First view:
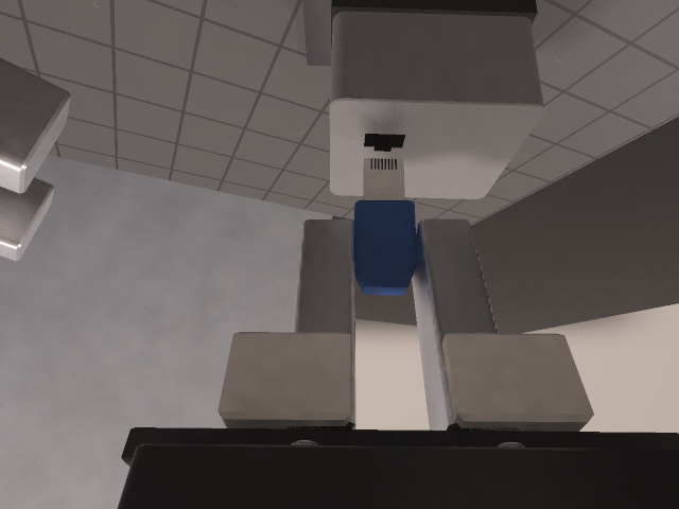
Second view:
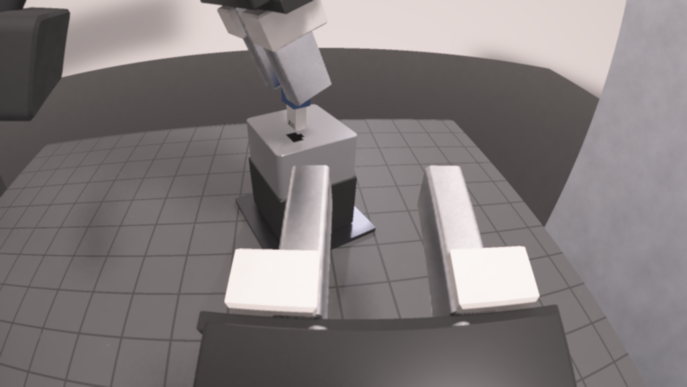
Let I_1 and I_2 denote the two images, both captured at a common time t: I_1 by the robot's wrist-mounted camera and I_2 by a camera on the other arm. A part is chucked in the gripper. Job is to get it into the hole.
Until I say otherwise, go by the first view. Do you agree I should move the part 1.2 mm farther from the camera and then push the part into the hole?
No. That move goes the wrong way. Turn the part 2 deg clockwise, as seen from its tail end. Move the part 1.2 mm closer to the camera. Then push it straight in.
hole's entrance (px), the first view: (384, 140)
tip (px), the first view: (382, 163)
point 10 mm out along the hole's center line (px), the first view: (384, 169)
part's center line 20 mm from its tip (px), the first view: (383, 224)
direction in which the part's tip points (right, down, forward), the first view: [0.02, -0.94, 0.34]
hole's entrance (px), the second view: (294, 137)
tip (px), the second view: (296, 126)
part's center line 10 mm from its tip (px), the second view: (296, 111)
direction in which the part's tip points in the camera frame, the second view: [-0.05, 0.80, 0.60]
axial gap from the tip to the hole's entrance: 7.1 mm
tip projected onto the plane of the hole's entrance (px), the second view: (296, 137)
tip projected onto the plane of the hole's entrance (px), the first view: (382, 143)
